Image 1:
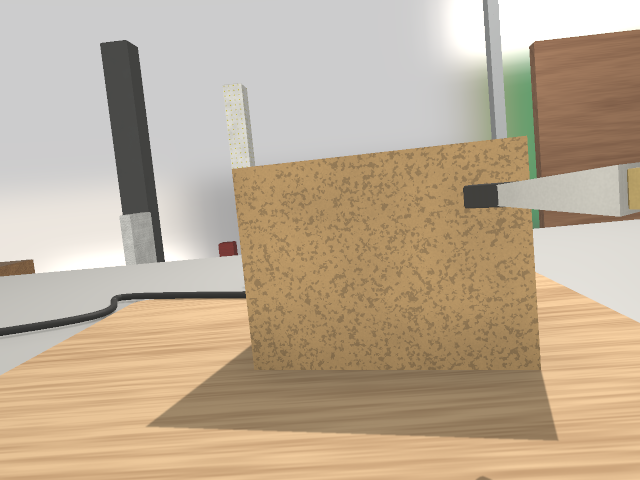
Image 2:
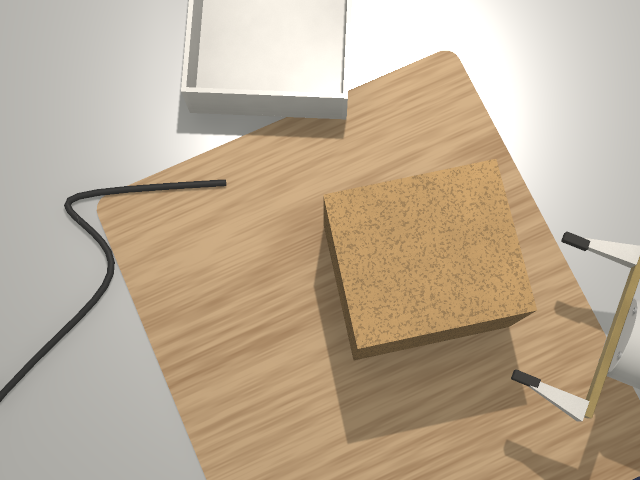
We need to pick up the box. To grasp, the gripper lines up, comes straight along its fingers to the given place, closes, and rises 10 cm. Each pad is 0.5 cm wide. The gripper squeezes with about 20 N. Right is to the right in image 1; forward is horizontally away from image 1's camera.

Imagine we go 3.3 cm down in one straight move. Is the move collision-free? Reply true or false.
true
